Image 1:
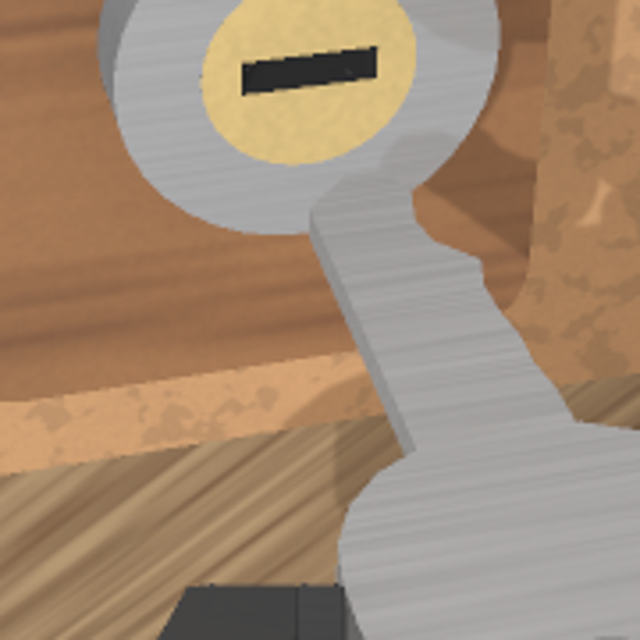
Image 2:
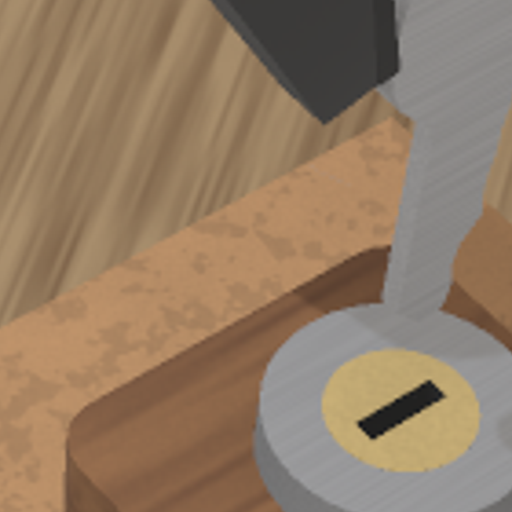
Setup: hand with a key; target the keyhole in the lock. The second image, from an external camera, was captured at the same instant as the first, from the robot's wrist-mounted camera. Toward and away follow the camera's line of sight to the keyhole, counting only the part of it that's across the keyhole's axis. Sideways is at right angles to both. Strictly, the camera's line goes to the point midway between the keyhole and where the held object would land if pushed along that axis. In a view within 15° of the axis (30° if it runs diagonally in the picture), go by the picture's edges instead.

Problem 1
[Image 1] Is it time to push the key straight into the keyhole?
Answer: Yes. It's lined up and straight, so guide it straight in.
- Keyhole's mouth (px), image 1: [309, 70]
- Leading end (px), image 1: [366, 185]
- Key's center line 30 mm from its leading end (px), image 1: [522, 503]
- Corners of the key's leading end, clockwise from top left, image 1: [345, 174], [387, 169], [386, 196], [345, 202]
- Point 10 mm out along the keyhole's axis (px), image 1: [349, 150]
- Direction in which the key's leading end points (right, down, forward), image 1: [-0.25, -0.59, 0.77]
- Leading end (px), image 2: [422, 308]
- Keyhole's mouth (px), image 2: [401, 410]
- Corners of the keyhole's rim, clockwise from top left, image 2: [354, 423], [429, 379], [447, 396], [371, 441]
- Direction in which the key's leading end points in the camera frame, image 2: [-0.03, 0.54, 0.84]
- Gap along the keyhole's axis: 14.1 mm
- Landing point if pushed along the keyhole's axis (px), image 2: [400, 410]
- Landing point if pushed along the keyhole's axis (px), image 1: [309, 70]
